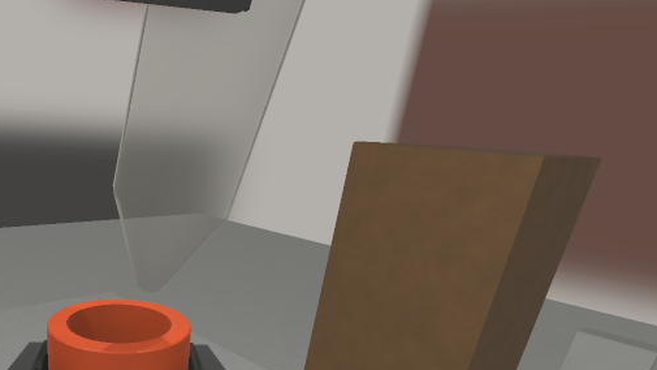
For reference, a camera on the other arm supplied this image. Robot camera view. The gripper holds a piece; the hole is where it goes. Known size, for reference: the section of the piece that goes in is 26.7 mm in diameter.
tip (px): (148, 284)
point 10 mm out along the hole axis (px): (119, 285)
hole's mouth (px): (119, 321)
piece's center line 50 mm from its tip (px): (205, 71)
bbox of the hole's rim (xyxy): [66, 304, 171, 343]

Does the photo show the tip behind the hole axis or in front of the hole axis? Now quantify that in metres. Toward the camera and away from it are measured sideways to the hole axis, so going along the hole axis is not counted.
in front, 0.0011 m
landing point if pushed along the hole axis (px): (147, 324)

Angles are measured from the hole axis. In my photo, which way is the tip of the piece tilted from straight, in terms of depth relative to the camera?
Away from the camera

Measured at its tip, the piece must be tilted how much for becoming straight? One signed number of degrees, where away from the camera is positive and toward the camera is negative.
-18°

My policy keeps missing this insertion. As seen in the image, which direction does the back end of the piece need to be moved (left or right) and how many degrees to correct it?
Left, 10 degrees

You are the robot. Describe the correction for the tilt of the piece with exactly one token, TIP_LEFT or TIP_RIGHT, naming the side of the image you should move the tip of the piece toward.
TIP_RIGHT
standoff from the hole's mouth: 0.0109 m
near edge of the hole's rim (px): (117, 343)
